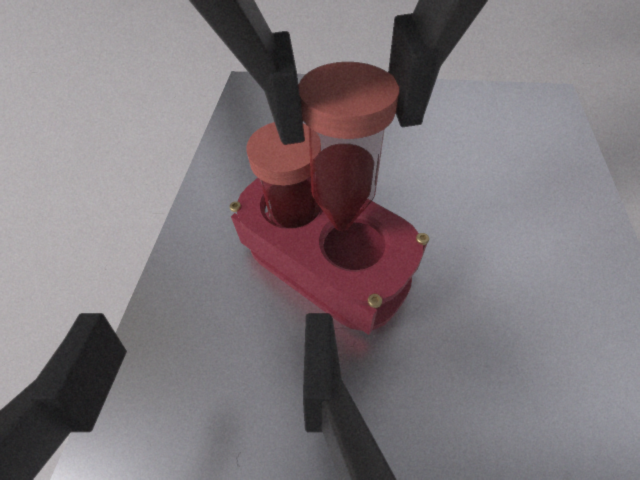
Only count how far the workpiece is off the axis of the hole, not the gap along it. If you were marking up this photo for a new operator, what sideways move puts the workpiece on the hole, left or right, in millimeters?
Right, 6.1 mm
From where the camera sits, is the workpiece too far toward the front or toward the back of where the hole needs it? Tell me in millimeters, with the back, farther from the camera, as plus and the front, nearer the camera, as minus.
+3.2 mm
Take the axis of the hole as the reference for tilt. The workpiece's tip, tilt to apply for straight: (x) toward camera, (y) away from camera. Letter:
y
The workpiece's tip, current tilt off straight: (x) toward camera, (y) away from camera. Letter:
x
